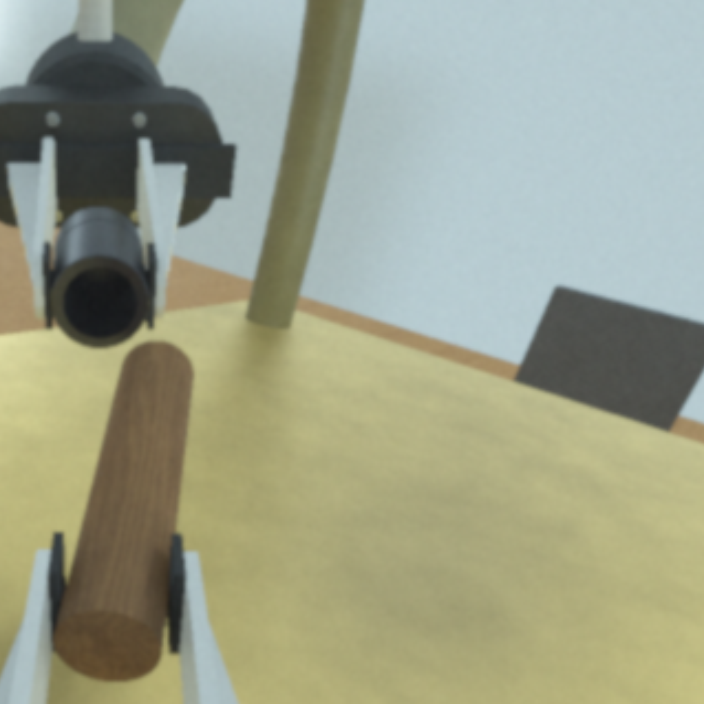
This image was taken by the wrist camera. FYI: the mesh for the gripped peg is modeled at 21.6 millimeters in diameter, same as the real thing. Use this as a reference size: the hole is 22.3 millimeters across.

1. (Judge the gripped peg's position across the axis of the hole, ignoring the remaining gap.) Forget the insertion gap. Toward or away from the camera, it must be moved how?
Toward the camera

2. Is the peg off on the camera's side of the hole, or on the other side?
the other side

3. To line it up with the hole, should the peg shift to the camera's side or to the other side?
the camera's side

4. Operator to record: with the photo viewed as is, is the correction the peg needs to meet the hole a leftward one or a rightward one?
Leftward

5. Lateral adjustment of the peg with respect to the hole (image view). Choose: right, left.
Left

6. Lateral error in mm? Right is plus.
15 mm

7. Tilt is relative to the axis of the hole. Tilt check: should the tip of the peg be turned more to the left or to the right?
left

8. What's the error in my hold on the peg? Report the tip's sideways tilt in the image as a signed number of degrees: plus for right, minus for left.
9.1°

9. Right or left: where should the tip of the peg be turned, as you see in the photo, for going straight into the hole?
left
